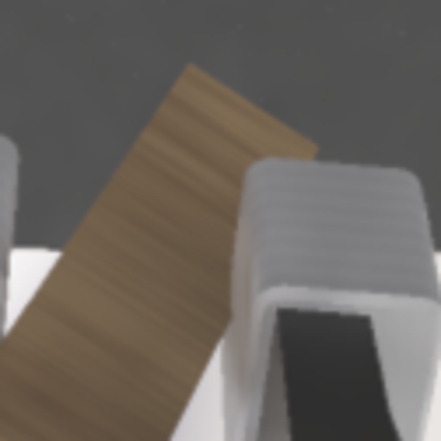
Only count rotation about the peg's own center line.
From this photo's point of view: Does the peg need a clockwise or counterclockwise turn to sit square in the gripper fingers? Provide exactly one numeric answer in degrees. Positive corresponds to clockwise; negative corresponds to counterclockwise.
-24
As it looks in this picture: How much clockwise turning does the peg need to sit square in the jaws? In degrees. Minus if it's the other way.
-24
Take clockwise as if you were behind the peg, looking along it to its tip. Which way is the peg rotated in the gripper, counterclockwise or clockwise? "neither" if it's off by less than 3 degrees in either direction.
Clockwise
